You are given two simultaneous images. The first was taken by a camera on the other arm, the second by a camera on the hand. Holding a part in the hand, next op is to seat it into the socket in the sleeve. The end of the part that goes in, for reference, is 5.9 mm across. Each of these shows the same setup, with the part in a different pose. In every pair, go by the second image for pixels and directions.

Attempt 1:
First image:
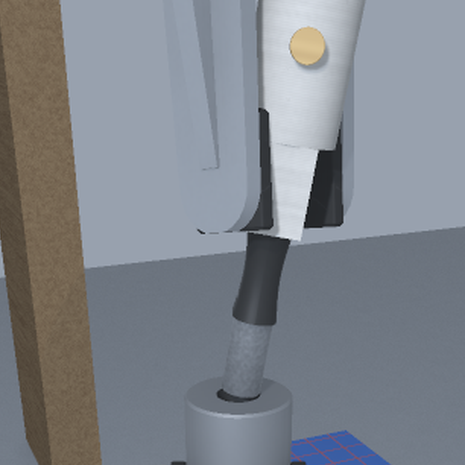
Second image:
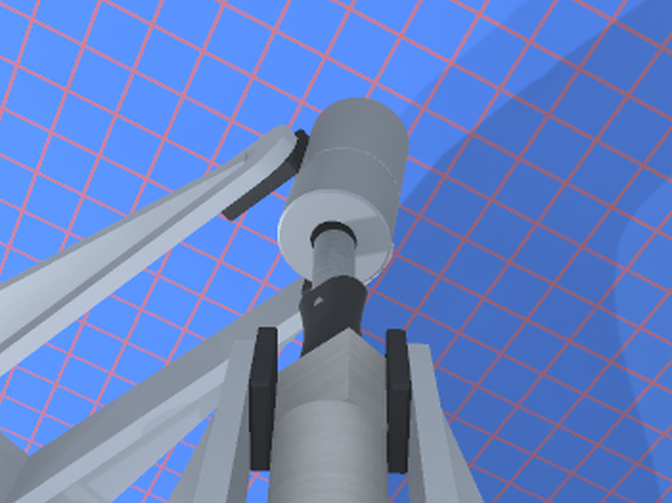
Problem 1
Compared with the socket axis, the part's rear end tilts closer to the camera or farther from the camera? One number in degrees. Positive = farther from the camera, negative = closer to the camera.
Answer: +5
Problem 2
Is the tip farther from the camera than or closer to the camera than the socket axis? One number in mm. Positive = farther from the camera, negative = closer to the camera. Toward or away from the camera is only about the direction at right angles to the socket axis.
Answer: 0

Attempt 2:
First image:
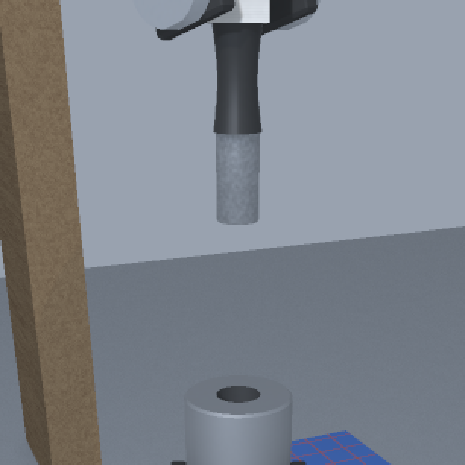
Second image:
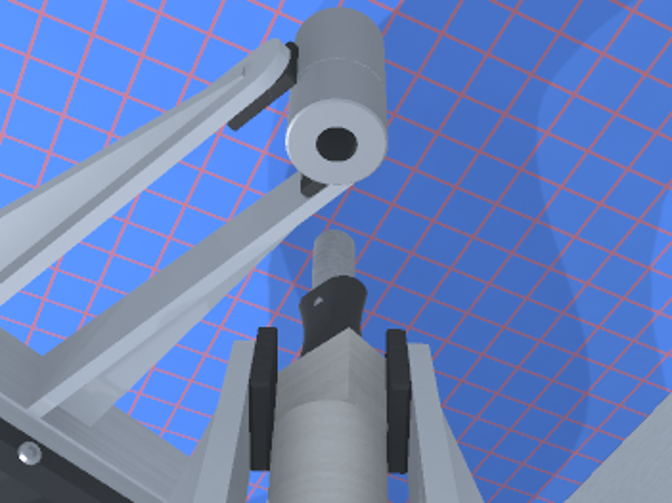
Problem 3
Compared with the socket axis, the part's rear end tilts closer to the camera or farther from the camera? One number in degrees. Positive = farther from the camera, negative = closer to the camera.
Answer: 0
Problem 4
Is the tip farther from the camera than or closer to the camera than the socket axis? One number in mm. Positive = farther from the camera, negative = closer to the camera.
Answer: 0

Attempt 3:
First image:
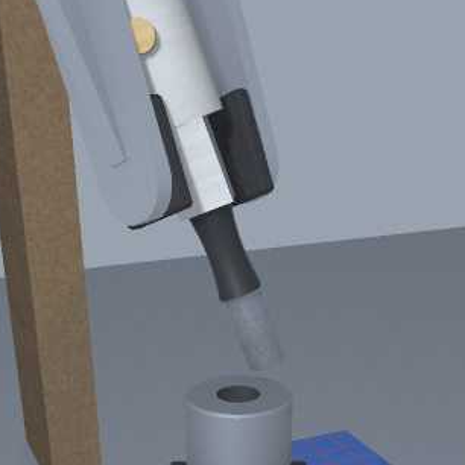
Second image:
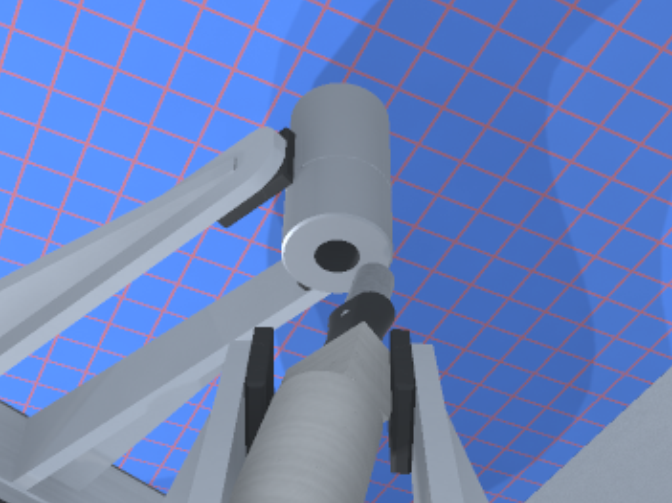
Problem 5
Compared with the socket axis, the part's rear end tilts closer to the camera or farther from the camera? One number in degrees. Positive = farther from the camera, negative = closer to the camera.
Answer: -19
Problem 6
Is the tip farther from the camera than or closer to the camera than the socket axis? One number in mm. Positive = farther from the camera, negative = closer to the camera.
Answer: +1

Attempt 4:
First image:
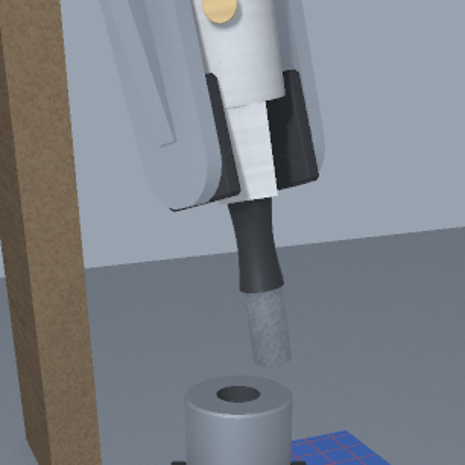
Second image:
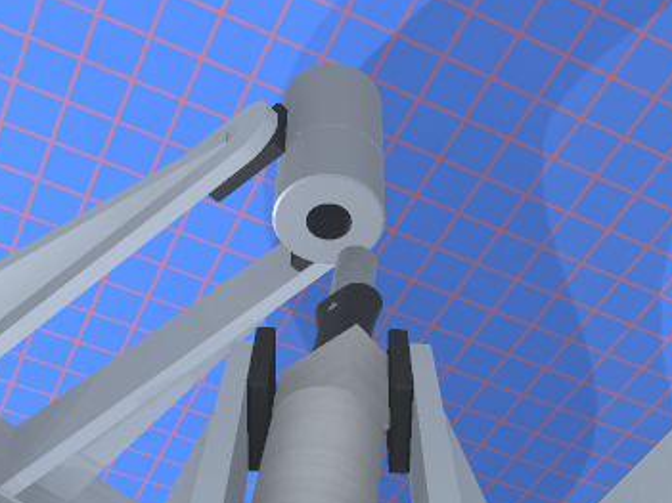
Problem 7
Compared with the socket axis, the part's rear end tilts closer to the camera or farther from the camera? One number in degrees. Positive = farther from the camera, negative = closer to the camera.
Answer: -7
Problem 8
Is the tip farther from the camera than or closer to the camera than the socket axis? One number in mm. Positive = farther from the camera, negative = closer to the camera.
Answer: +3

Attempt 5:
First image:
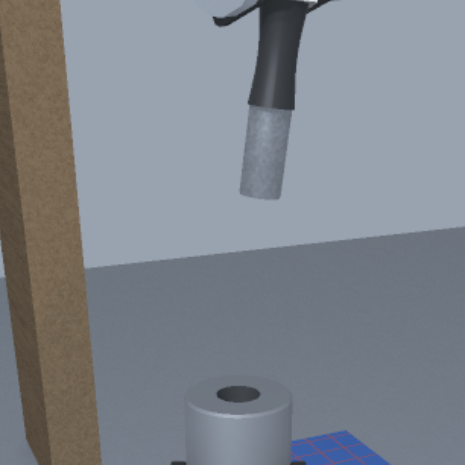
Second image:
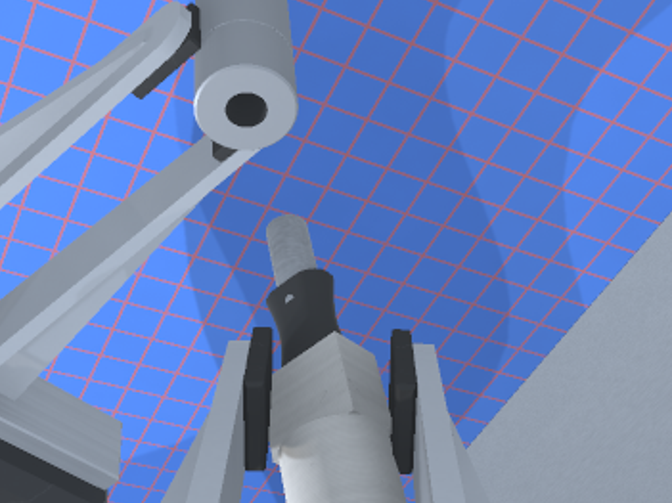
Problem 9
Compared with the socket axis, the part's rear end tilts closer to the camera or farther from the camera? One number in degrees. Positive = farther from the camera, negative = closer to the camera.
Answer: +4
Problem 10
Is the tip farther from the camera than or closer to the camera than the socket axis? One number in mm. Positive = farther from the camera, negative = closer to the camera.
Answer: 0

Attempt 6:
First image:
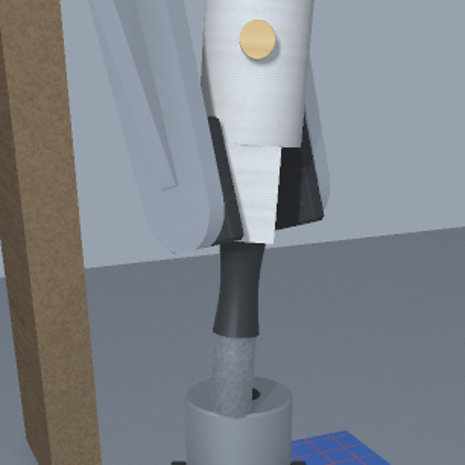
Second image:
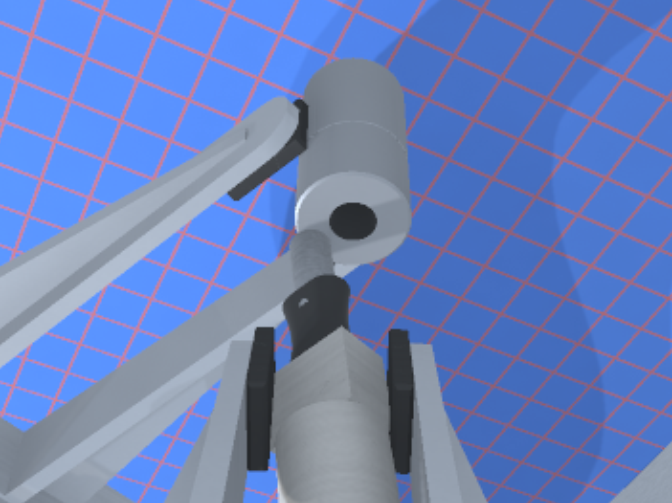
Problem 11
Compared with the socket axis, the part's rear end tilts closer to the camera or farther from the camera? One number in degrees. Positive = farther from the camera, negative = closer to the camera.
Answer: 0
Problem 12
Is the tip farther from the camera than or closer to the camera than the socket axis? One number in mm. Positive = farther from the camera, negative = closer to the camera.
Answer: +4
